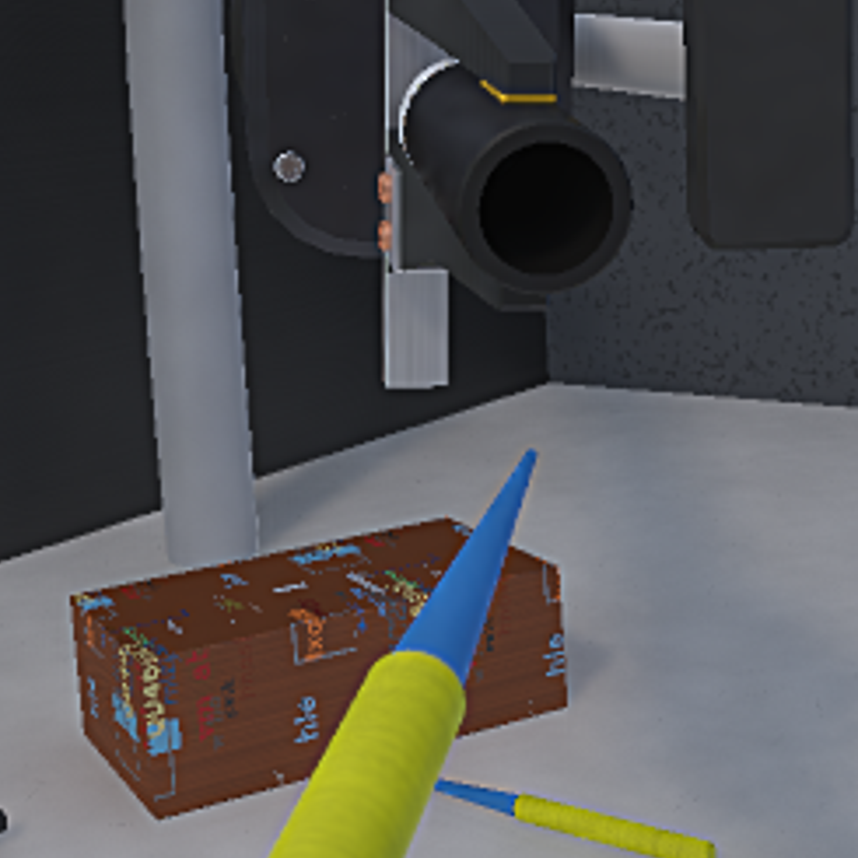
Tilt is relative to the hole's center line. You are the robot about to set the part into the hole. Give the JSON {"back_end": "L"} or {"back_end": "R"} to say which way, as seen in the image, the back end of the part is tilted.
{"back_end": "L"}
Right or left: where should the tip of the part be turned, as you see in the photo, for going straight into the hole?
left
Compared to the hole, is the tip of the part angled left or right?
Right.
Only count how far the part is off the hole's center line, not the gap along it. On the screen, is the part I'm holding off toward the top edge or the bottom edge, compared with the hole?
bottom
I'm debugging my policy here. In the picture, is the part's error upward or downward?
Downward
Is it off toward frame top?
No
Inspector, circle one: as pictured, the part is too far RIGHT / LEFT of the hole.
Left
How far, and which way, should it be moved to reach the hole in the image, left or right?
2 mm right
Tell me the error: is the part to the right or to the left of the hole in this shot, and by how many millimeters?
To the left, 2 millimeters
